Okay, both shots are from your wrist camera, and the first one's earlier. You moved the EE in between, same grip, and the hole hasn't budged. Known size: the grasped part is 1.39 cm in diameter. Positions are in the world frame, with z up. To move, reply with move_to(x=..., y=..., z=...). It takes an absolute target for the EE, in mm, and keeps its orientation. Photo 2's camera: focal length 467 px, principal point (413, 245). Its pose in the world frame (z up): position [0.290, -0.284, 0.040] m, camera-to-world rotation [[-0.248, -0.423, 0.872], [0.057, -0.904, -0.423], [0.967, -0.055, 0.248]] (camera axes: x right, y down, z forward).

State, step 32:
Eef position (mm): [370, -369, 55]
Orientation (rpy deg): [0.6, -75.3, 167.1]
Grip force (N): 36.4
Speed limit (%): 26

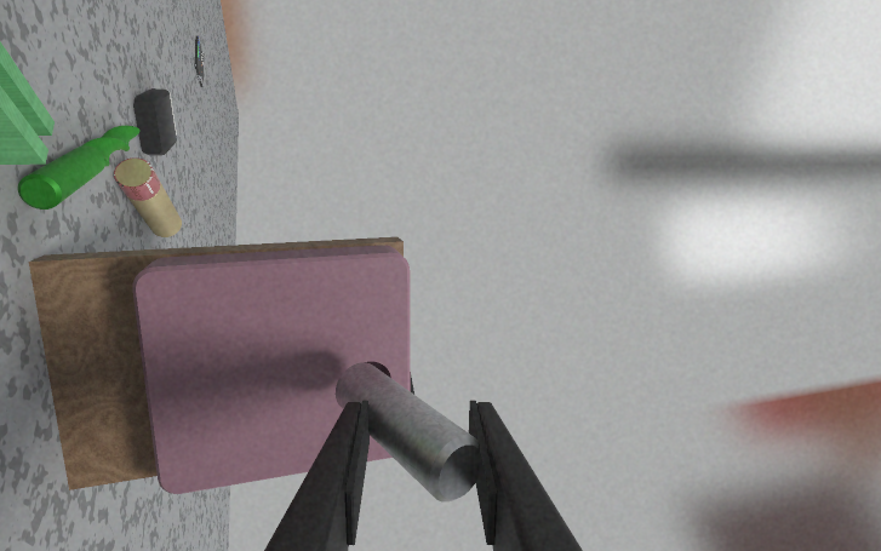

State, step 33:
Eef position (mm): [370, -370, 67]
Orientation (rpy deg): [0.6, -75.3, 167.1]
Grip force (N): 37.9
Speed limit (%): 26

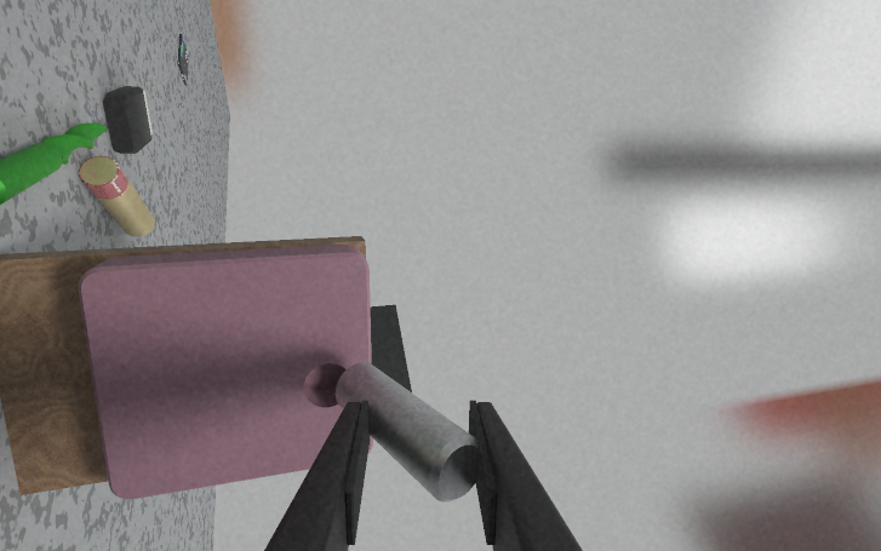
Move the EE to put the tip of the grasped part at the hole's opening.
move_to(x=379, y=-377, z=60)
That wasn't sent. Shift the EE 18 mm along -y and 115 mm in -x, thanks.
move_to(x=255, y=-388, z=67)
